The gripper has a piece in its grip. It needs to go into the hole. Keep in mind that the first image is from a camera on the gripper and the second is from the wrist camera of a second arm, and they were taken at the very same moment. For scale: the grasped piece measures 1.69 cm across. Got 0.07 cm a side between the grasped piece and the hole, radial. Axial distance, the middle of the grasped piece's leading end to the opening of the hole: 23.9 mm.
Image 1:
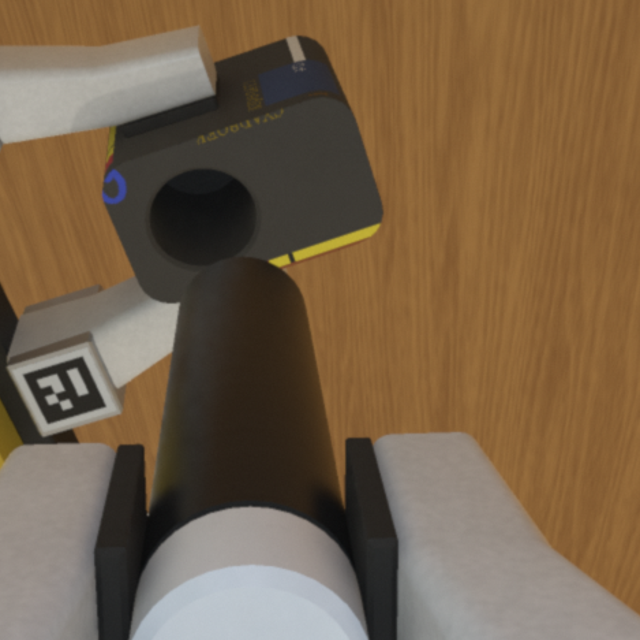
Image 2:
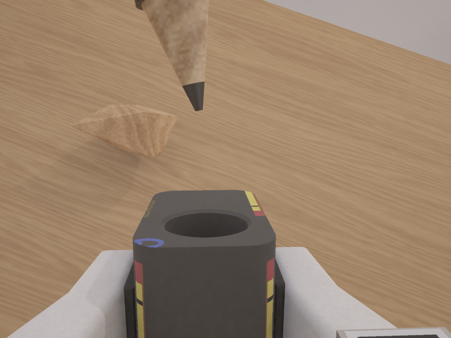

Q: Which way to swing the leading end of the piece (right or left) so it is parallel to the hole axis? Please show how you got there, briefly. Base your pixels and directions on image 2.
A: Leading end at [199, 110]
20 mm back along its center line: [179, 17]
If it were straight, that would be at [198, 15]
The difference has a component of 18.8 px left
At about 4.71 px/mm, that's 18.8 / 4.71 = 4.0 mm
Its rear end leans asin(4.0 / 20) = 12° that way, so its leading end points right
Answer: left
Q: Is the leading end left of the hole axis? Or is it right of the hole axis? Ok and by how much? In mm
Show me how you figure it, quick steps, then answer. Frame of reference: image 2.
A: Leading end at [199, 110], hole at [206, 221]
Gap along the axis ≈ 23.9 mm
Pushed straight in, it lands at [200, 214]
Its miss has a component of 6.2 px left
Scale that way ≈ 4.42 px/mm
Offset = 6.2 / 4.42 = 1.4 mm
Answer: left, 1.4 mm
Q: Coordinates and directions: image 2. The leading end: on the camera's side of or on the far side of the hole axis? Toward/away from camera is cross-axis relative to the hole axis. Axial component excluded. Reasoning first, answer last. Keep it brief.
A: Image 2: leading end at [199, 110], hole at [206, 221]
Image 1: leading end at [241, 267], hole at [203, 220]
Let g be the gap along the axis, d the offset away from image 2's camera, and s the offset to the right in image 2
s ≈ -1.4 mm
In image 2 it looks 24.5 mm out along the axis: 0.95 g + 0.31 d = 24.5
In image 1 it looks 5.2 mm across the axis (right is positive): 0.96 d + 0.27 s = 5.2
Solving: g = 23.9 mm, d = 5.8 mm
Answer: far side
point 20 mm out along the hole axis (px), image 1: [207, 275]
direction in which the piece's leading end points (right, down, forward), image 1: [-0.05, -0.23, 0.97]
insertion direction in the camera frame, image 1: [-0.11, -0.41, 0.90]
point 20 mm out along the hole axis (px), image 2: [205, 130]
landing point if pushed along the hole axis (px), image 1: [232, 202]
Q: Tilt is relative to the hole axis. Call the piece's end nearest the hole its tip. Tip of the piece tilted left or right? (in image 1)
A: Right
